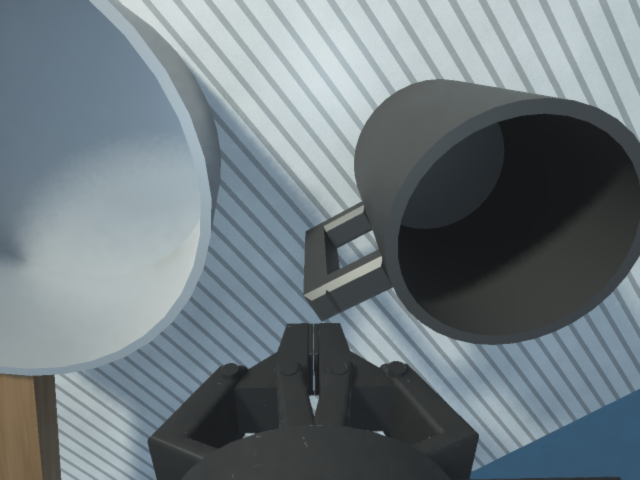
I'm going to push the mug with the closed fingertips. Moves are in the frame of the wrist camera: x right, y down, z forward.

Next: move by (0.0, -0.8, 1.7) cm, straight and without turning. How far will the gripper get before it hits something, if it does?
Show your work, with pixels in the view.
Path of the gripper's tip: (313, 343) to (313, 310)
Height above the table: 7.9 cm to 6.0 cm
After 0.6 cm, a finger hits the mug at (321, 314).
Answer: About 0.6 cm
